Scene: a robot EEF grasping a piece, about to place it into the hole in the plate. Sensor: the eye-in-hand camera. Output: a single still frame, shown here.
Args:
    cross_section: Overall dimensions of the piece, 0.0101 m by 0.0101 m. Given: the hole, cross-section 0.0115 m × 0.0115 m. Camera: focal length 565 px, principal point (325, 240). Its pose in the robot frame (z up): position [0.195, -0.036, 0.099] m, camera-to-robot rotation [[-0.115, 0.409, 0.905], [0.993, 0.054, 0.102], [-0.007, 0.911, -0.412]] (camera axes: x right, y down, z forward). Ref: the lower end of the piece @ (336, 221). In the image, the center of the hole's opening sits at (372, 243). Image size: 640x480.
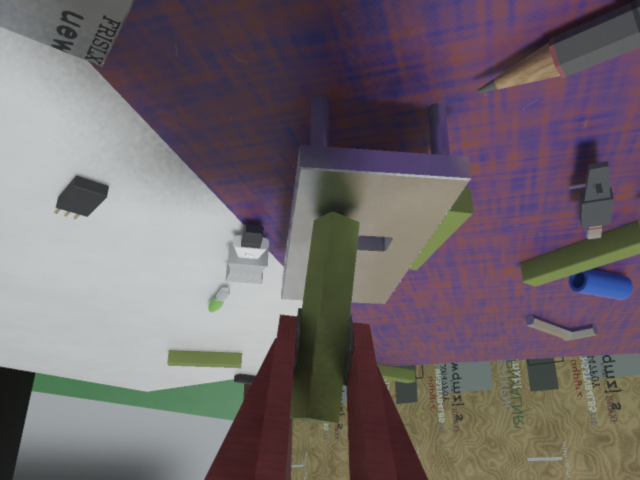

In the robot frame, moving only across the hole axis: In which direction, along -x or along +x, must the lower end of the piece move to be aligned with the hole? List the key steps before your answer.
Move right ≈ 10.7 mm, along [-0.17, 0.99, 0.00]
Move farther from the camera ≈ 19.7 mm, along [0.99, 0.17, 0.00]
x: 10.7 × -0.17 + 19.7 × 0.99 = 17.7 mm
=> +x
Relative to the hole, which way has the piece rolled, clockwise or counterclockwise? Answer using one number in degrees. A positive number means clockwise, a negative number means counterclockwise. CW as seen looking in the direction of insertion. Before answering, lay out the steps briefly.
Across its leading end, its midline runs from (322, 216) to (350, 227)
Matched to the hole, that would run from (319, 219) to (353, 224)
So it's rolled about 28° clockwise
=> 28
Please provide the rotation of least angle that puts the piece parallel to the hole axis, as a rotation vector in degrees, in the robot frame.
[-6, -3, 0]
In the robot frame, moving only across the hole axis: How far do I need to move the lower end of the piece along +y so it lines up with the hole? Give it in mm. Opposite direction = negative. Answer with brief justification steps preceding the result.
Move right ≈ 10.7 mm, along [-0.17, 0.99, 0.00]
Move farther from the camera ≈ 19.7 mm, along [0.99, 0.17, 0.00]
y: 10.7 × 0.99 + 19.7 × 0.17 = 13.9 mm
=> 13.9
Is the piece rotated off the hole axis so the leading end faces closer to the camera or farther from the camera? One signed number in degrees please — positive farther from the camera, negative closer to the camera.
-2
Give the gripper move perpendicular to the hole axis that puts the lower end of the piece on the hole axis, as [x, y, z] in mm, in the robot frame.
[17.6, 13.8, 0.0]
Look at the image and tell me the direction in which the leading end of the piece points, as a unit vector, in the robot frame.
[-0.06, 0.10, -0.99]
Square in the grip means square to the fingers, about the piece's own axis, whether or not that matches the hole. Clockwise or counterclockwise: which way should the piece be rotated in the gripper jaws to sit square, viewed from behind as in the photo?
Counterclockwise
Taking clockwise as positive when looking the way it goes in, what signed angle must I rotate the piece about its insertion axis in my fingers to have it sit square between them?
-29°
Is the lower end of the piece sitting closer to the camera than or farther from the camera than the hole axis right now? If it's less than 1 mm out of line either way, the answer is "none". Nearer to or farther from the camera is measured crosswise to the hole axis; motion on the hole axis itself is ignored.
closer
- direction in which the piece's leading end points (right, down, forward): [0.12, -0.92, 0.37]
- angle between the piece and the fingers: 43°
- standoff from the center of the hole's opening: 1.7 mm
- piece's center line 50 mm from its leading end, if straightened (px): (336, 401)
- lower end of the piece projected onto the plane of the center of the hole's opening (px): (336, 216)
